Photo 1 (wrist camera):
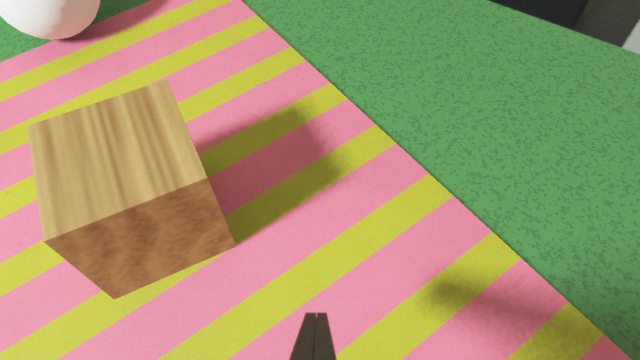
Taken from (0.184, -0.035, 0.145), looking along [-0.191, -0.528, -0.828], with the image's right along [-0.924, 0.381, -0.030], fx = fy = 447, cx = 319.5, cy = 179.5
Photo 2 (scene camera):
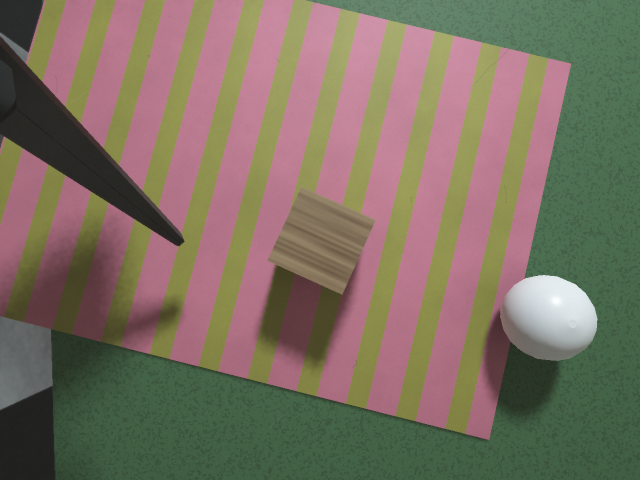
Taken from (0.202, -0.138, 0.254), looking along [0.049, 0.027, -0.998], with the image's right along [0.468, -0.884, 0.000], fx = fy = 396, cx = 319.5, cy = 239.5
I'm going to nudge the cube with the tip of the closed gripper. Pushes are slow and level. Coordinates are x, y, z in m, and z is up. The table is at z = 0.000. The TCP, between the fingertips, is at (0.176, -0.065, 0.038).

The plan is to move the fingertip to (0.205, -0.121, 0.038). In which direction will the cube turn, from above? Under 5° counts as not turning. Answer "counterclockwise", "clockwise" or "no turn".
no turn

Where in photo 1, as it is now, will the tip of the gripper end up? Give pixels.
(153, 187)
